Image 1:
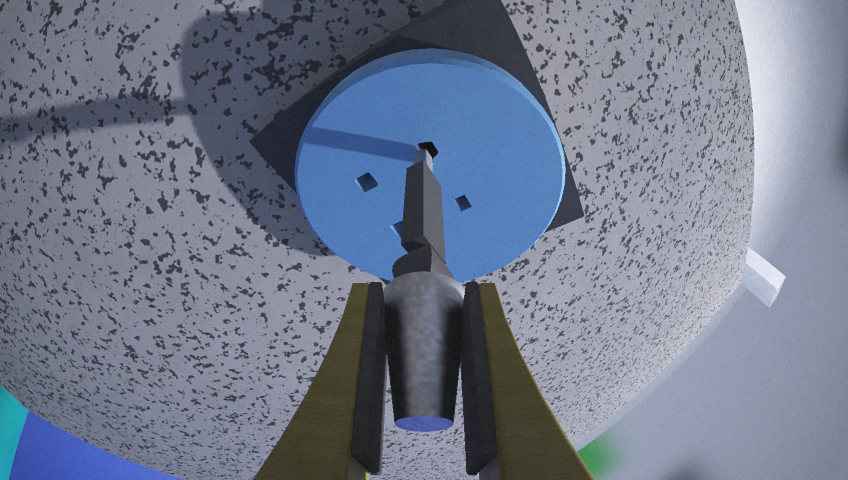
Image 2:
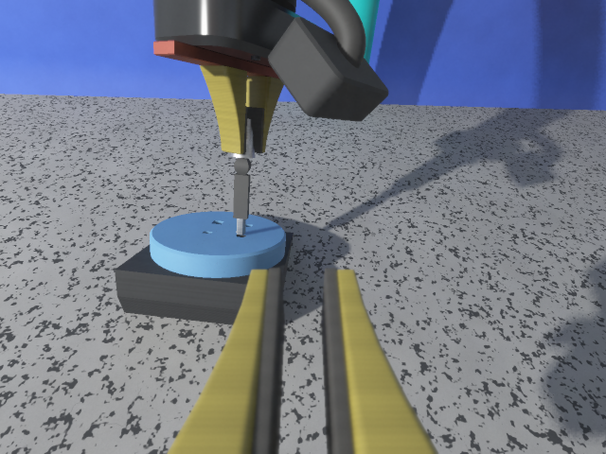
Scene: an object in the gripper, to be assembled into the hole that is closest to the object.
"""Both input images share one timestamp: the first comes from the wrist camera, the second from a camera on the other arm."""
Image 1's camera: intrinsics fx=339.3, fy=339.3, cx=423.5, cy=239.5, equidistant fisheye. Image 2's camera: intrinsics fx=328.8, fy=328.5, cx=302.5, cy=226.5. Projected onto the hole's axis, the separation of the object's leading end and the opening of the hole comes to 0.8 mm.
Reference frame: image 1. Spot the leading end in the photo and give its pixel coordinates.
(424, 156)
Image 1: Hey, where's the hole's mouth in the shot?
(428, 150)
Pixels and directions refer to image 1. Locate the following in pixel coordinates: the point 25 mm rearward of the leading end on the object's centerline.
(424, 205)
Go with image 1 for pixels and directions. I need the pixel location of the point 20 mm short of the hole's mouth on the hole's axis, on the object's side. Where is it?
(429, 186)
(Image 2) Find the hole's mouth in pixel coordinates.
(240, 236)
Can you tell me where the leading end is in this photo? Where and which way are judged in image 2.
(240, 233)
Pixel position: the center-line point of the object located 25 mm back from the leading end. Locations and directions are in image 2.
(241, 199)
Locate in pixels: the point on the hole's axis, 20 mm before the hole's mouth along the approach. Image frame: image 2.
(241, 208)
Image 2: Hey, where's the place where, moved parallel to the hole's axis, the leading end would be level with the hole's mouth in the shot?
(240, 234)
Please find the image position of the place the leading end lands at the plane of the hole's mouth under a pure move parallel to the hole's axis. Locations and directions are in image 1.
(424, 154)
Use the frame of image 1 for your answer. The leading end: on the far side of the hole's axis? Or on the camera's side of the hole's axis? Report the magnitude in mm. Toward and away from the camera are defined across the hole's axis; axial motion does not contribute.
Far side, 1.7 mm
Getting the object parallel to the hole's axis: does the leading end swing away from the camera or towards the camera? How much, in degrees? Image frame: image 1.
0°
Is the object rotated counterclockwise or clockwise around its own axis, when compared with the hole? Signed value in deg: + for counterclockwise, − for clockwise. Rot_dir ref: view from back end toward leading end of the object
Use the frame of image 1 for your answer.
0
